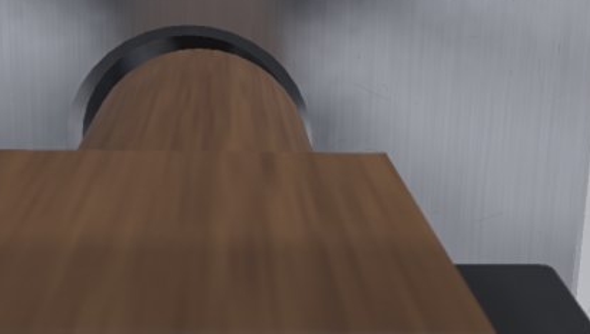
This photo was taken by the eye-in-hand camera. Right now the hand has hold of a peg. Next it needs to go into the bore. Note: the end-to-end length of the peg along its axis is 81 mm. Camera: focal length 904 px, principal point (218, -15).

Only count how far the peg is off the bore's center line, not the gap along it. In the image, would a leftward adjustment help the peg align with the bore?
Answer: Yes
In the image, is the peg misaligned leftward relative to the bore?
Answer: No
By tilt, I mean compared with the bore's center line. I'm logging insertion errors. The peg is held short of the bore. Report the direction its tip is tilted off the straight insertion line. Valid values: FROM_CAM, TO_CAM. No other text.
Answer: FROM_CAM
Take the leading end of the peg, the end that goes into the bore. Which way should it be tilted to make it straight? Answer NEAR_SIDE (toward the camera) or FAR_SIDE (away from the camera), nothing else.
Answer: NEAR_SIDE
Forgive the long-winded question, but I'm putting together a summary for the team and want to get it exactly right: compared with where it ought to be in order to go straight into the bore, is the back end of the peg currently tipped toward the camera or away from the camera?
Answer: Toward
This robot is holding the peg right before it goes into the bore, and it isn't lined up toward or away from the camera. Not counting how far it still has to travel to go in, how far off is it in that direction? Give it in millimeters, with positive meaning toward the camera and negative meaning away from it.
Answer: -0.6 mm
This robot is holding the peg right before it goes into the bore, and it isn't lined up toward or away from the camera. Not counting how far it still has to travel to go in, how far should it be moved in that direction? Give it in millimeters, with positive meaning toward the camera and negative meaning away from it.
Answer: +0.6 mm
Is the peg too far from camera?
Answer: Yes
